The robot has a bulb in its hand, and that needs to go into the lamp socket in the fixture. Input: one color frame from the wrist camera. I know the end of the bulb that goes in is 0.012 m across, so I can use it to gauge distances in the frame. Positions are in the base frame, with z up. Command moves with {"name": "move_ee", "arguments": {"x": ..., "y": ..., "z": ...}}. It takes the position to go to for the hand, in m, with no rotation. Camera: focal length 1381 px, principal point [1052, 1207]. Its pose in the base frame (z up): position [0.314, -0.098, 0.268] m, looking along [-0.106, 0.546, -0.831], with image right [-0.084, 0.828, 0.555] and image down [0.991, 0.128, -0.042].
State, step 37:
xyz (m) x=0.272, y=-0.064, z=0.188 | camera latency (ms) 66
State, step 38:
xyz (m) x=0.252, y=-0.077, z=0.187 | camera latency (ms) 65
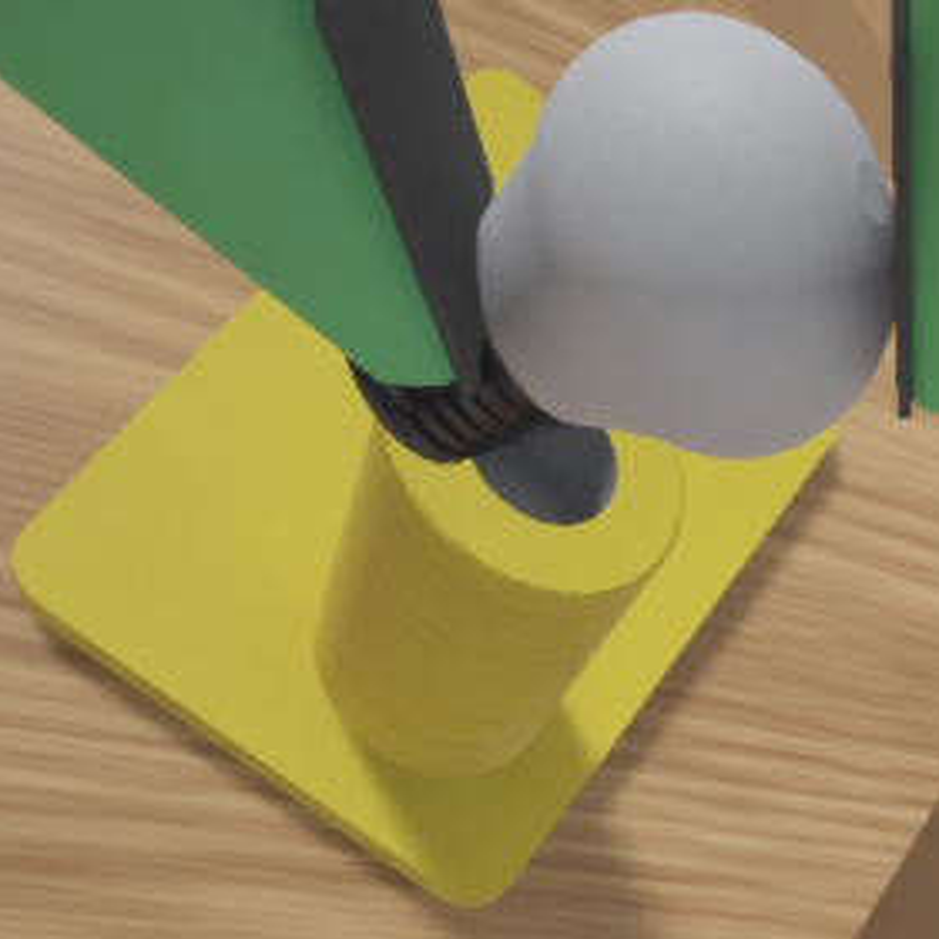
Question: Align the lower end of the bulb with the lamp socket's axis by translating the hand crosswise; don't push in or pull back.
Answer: {"name": "move_ee", "arguments": {"x": 0.242, "y": -0.065, "z": 0.187}}
